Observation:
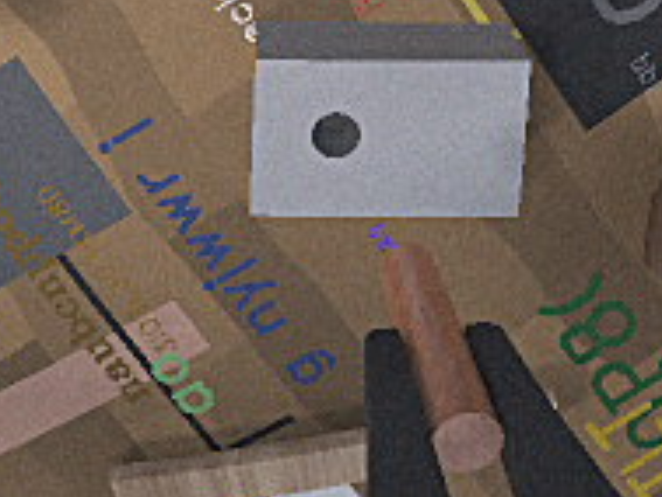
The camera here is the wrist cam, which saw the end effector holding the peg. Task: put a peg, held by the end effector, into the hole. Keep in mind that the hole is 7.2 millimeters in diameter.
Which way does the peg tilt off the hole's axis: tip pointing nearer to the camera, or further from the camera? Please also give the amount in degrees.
Further, 1°
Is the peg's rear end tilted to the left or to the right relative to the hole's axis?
Right
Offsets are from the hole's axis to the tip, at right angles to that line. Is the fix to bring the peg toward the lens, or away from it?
Away from the lens, 2.8 mm.
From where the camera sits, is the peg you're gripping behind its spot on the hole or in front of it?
In front
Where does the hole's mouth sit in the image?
[336, 135]
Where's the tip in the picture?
[407, 268]
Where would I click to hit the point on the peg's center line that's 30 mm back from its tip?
[454, 406]
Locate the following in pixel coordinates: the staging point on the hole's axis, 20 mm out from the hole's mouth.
[342, 185]
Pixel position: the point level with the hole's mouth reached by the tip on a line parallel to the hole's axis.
[372, 110]
